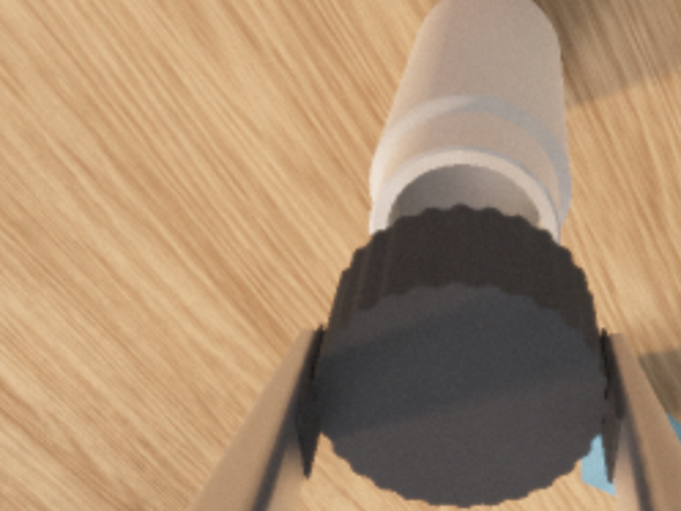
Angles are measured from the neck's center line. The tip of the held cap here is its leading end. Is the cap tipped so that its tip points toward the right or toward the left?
Its tip points toward the left.

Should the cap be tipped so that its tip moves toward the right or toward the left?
Its tip should move toward the right.

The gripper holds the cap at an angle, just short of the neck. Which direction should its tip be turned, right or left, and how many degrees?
Right, 2 degrees

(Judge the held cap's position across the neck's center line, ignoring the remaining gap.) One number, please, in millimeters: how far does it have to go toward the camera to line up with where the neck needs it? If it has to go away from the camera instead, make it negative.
+3 mm

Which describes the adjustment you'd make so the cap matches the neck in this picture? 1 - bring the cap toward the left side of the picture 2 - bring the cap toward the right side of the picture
1
